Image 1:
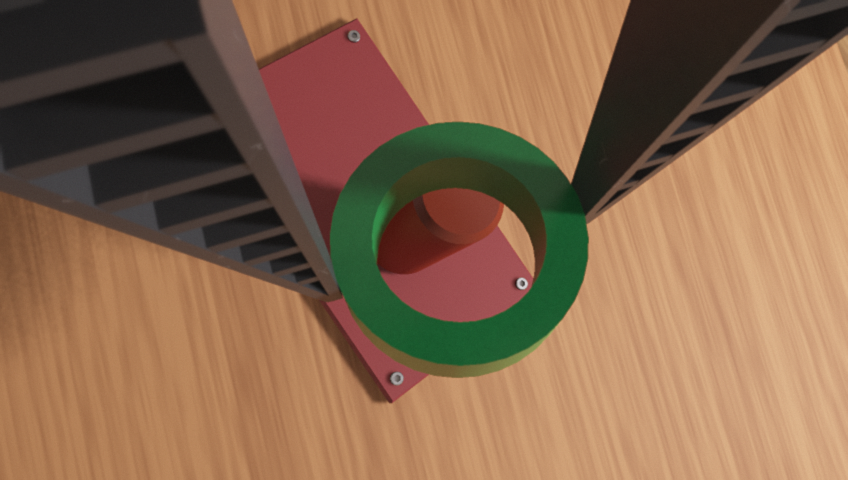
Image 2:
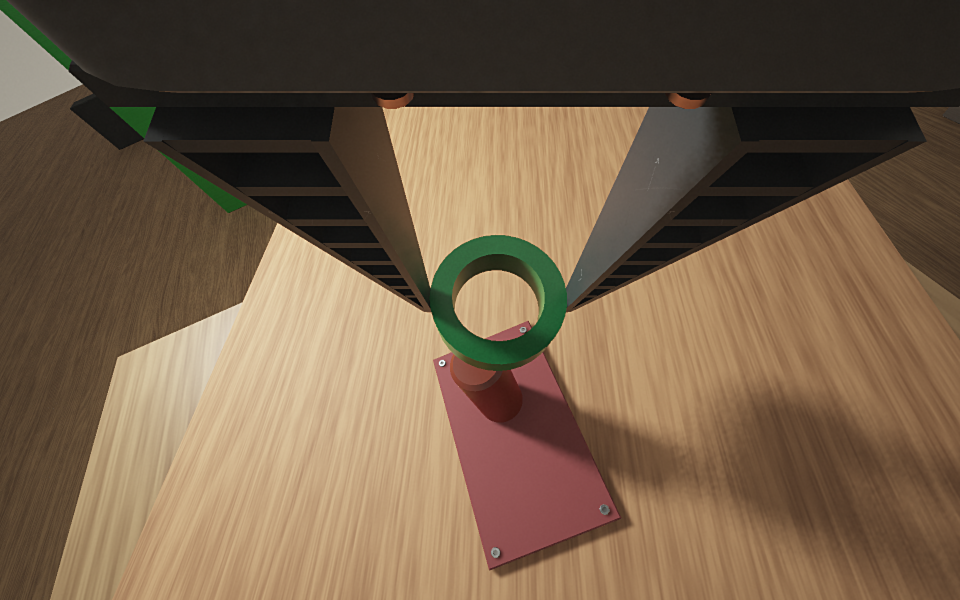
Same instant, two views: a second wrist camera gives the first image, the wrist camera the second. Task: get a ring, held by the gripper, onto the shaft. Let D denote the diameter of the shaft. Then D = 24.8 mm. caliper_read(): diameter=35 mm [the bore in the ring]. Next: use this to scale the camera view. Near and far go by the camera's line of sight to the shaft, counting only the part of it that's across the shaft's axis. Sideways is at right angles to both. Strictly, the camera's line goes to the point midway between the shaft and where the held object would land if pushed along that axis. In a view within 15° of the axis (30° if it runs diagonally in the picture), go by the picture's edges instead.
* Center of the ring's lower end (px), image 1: (455, 260)
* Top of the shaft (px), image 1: (461, 194)
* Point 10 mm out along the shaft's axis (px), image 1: (476, 183)
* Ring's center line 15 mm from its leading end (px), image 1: (459, 237)
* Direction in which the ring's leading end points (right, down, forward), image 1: [0.00, 0.33, 0.94]
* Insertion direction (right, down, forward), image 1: [-0.29, 0.19, 0.94]
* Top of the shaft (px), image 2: (475, 361)
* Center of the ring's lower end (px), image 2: (496, 308)
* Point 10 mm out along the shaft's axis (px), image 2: (469, 352)
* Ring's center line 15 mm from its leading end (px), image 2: (498, 296)
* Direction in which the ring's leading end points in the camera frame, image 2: [0.00, 0.33, 0.94]
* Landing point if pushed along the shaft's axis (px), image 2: (503, 325)
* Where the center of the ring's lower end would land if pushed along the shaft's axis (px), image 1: (435, 270)
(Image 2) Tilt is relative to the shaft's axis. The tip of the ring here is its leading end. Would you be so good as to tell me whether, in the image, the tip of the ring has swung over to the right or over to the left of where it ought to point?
It has swung 7° over to the left.
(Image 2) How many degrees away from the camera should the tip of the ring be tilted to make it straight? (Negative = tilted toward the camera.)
-17°
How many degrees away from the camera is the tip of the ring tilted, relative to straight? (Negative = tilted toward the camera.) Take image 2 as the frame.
17°
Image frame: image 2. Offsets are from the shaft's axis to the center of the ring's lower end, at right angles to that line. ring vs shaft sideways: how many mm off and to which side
18.3 mm, right
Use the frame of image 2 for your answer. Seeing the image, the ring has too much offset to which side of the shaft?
The right
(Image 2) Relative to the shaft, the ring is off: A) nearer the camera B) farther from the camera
B
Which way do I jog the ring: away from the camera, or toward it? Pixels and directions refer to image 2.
toward
